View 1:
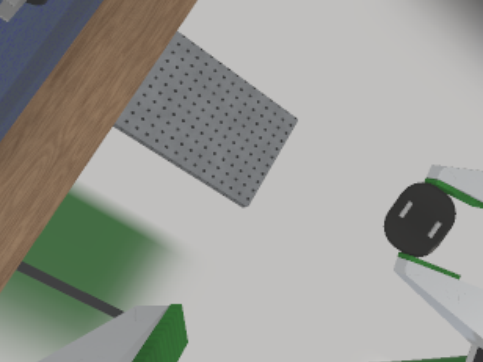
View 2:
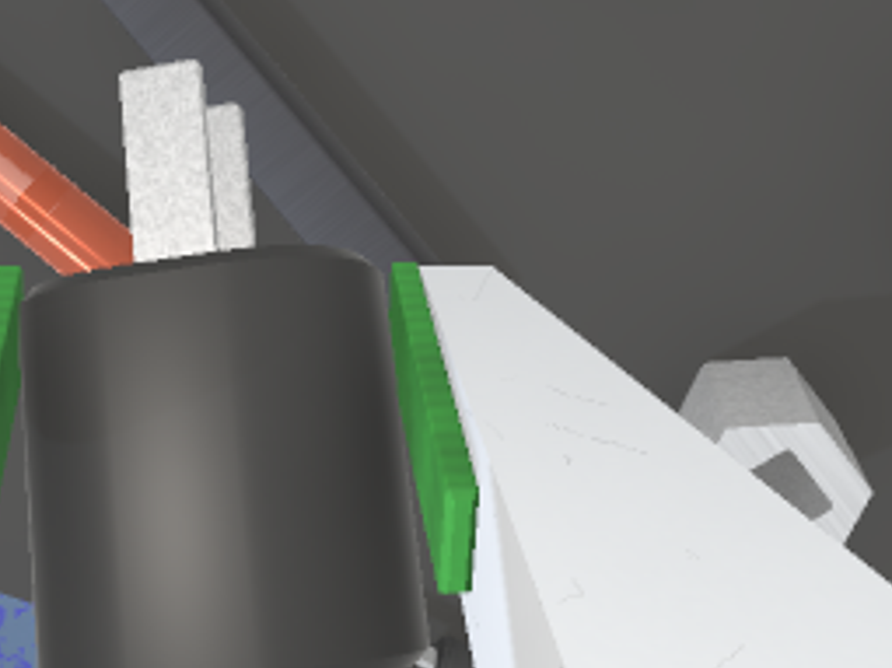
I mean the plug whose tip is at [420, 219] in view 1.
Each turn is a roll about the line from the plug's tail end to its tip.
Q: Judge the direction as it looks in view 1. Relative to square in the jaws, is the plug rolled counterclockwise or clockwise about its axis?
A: Clockwise

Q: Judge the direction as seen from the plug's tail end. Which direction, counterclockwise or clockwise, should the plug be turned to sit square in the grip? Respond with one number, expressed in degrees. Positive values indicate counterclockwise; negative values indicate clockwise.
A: -16

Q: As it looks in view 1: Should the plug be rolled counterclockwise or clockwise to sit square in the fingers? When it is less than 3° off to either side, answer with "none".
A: Counterclockwise
